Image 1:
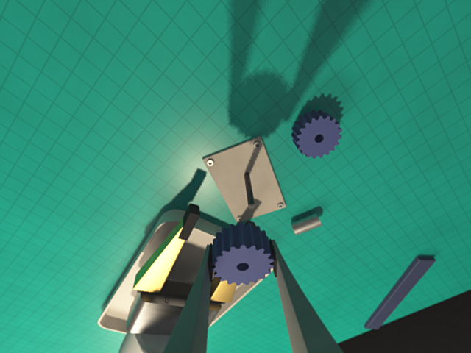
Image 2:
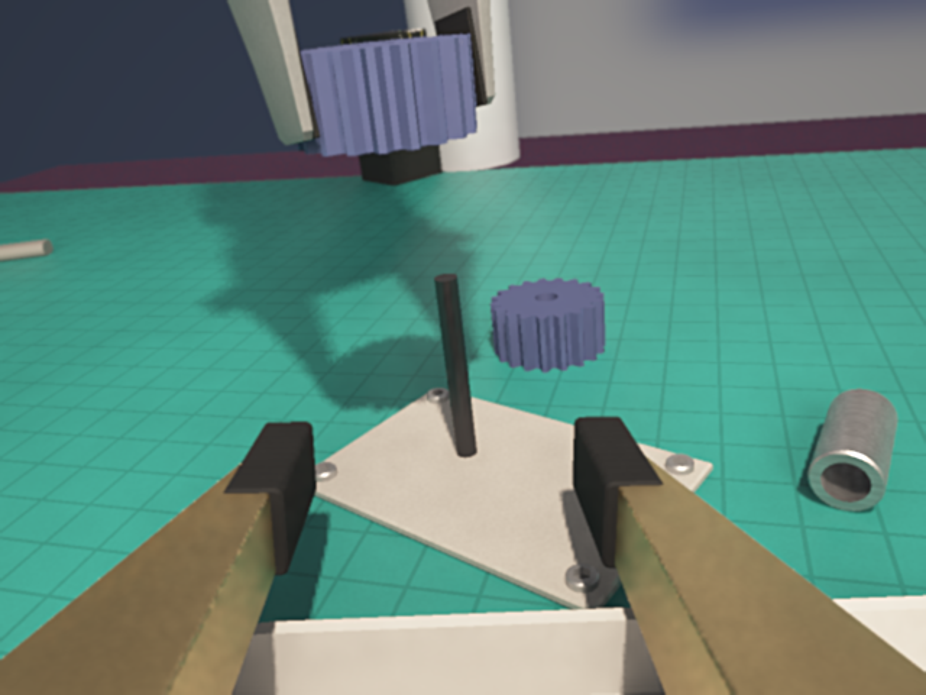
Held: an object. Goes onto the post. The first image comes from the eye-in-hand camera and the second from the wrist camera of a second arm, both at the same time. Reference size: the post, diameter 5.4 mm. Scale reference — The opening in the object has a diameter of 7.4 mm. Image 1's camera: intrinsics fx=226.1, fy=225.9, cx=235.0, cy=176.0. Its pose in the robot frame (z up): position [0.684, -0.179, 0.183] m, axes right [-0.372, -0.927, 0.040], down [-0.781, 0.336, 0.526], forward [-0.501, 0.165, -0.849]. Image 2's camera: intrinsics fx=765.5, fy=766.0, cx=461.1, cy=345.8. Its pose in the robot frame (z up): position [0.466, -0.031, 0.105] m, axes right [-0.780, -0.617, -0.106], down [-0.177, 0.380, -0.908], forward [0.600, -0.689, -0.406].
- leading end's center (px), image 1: (240, 242)
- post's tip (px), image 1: (251, 206)
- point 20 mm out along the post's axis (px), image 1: (254, 224)
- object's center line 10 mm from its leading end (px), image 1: (241, 255)
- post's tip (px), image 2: (445, 277)
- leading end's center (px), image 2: (388, 138)
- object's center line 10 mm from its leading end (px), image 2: (382, 86)
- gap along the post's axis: 33.0 mm
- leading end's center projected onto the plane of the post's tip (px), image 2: (410, 292)
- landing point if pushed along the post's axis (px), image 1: (238, 209)
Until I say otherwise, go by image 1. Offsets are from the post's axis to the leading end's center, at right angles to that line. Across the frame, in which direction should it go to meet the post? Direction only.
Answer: right
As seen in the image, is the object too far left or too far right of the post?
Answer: Too far left
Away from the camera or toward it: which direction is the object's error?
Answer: Away from the camera.
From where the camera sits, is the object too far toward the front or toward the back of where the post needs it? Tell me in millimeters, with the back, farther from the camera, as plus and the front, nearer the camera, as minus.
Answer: +1.7 mm
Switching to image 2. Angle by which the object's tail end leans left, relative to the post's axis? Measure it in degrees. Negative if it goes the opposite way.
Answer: -1
